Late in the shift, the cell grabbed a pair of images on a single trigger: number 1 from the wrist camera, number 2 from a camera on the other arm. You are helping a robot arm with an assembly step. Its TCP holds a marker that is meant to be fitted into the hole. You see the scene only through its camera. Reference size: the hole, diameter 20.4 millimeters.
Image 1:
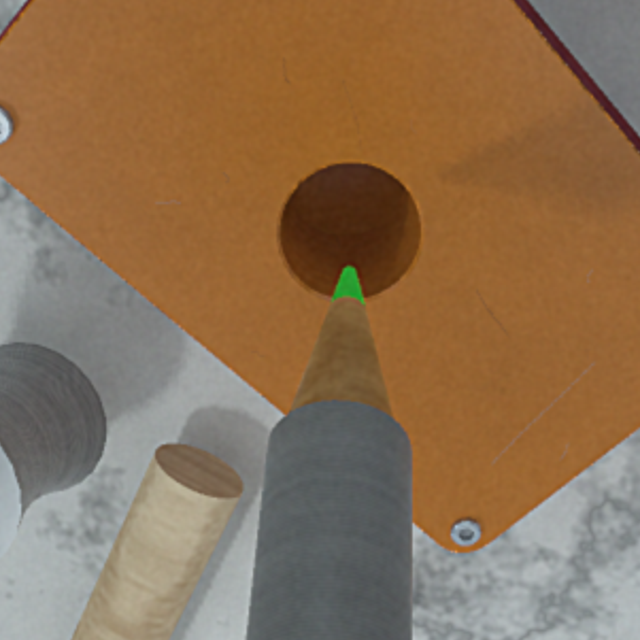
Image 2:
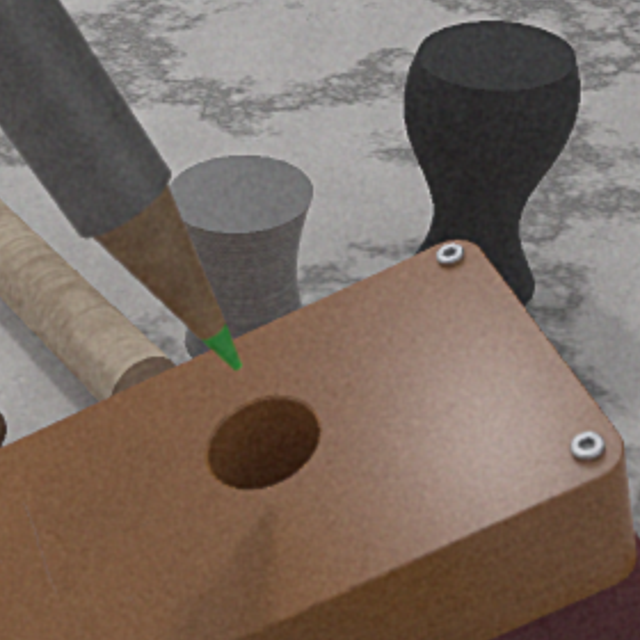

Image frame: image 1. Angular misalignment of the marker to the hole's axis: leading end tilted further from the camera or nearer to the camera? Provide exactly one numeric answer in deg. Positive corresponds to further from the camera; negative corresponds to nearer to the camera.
-15

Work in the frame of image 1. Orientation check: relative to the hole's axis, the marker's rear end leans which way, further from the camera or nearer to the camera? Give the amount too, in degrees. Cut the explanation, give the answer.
further, 15°

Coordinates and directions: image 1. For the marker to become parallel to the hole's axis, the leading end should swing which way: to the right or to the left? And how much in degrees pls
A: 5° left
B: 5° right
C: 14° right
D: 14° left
A

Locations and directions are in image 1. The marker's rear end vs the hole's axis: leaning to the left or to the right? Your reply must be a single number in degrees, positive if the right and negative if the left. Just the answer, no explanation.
-5

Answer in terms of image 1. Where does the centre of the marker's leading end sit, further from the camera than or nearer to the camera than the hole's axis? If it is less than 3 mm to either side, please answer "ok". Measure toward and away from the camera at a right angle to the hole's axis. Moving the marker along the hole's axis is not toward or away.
ok

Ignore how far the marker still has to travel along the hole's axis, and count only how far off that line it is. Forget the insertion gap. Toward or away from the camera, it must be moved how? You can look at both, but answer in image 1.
Away from the camera

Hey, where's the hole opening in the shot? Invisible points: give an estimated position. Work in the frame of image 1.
(350, 234)

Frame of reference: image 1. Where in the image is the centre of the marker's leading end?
(349, 271)

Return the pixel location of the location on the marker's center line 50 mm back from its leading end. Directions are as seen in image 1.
(332, 582)

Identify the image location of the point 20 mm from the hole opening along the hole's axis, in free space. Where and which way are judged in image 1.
(356, 290)

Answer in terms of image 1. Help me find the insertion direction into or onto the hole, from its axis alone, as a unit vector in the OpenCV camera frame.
[-0.03, -0.58, 0.82]

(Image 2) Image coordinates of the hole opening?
(262, 441)

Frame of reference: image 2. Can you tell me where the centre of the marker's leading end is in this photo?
(238, 367)

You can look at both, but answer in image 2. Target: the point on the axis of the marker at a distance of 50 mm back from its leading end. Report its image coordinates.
(48, 92)

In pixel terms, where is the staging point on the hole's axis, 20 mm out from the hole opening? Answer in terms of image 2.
(222, 361)

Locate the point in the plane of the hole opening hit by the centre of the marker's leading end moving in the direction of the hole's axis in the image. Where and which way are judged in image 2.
(272, 439)

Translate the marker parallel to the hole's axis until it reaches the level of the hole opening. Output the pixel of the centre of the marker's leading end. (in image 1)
(345, 222)

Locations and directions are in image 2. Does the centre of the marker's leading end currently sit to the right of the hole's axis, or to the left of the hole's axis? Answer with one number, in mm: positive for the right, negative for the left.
+1.8
